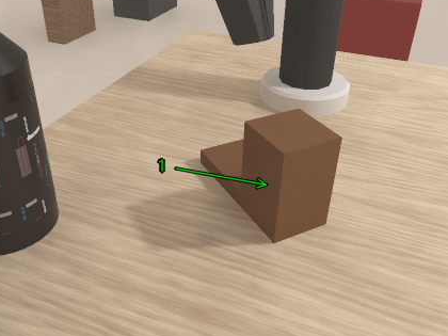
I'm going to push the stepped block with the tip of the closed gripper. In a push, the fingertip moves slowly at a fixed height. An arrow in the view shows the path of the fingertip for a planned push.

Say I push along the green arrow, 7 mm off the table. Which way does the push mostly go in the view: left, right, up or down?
right

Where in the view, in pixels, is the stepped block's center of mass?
[276, 173]

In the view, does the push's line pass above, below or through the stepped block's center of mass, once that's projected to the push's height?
Above it

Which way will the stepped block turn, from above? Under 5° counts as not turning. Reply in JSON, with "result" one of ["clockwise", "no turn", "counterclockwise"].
{"result": "clockwise"}
